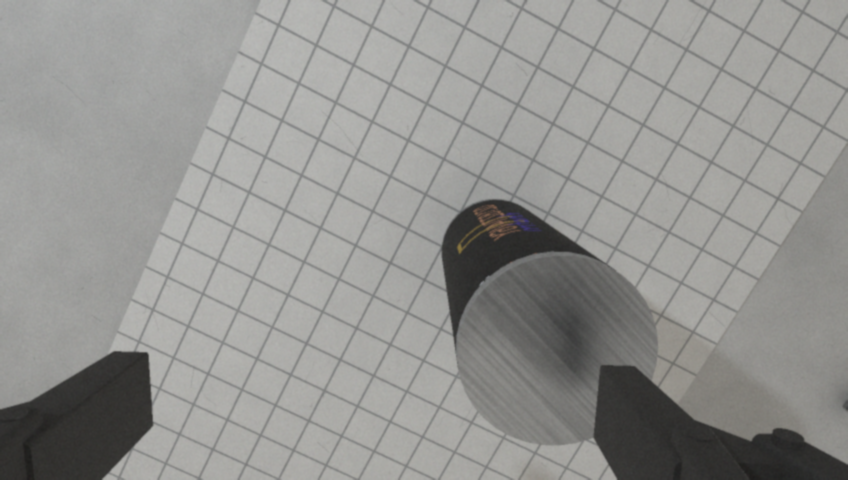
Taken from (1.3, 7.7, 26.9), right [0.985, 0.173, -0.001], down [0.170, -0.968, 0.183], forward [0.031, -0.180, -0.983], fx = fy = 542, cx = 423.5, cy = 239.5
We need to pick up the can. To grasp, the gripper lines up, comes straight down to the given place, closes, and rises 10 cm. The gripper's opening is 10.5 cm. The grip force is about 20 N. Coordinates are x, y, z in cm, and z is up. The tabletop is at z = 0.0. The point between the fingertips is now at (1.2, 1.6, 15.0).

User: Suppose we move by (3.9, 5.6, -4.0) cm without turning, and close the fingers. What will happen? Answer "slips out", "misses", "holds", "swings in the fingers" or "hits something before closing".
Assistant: misses

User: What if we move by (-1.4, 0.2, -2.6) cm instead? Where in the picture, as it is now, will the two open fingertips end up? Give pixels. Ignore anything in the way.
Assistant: (145, 335) and (519, 345)
